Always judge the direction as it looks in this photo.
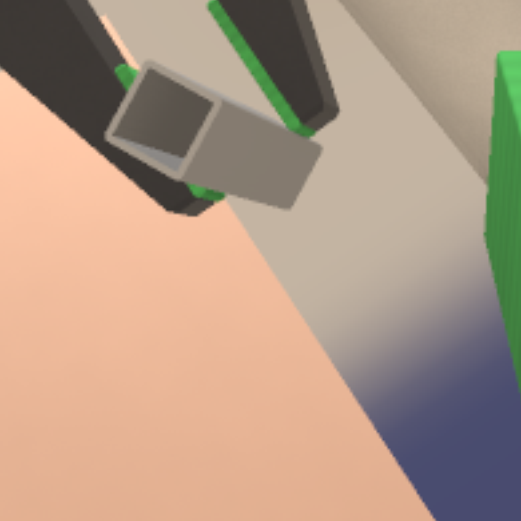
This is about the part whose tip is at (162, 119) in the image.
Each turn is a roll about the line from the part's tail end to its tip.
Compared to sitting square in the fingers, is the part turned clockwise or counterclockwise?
counterclockwise
